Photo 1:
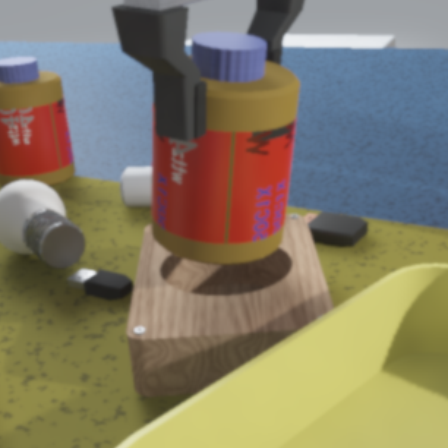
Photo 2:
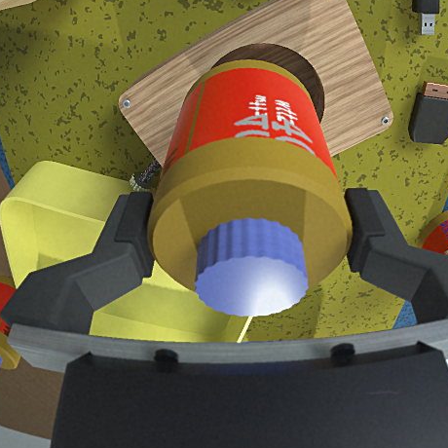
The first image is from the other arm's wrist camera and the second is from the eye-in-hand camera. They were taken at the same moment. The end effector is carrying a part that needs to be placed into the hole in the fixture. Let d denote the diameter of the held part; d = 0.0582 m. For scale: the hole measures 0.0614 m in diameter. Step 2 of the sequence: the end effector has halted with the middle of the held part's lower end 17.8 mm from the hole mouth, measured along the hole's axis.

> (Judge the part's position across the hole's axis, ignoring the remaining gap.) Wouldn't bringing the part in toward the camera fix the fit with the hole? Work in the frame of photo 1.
No
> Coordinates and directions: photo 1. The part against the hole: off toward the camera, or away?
toward the camera
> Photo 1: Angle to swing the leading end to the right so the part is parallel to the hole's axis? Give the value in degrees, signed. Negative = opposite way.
7
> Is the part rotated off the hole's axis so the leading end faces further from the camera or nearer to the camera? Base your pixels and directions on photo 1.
Further
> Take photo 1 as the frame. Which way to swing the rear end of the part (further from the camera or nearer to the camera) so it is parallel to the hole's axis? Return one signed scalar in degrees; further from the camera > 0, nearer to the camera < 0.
4
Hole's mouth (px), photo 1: (226, 264)
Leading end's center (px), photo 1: (217, 235)
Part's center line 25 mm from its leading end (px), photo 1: (220, 183)
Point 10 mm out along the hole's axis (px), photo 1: (224, 245)
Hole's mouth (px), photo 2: (262, 105)
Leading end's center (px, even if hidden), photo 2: (247, 120)
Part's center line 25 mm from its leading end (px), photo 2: (248, 154)
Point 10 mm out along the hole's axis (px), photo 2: (263, 113)
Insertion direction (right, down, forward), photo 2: [-0.09, -0.50, 0.86]
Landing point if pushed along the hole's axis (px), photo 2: (247, 106)
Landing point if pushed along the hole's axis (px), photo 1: (219, 271)
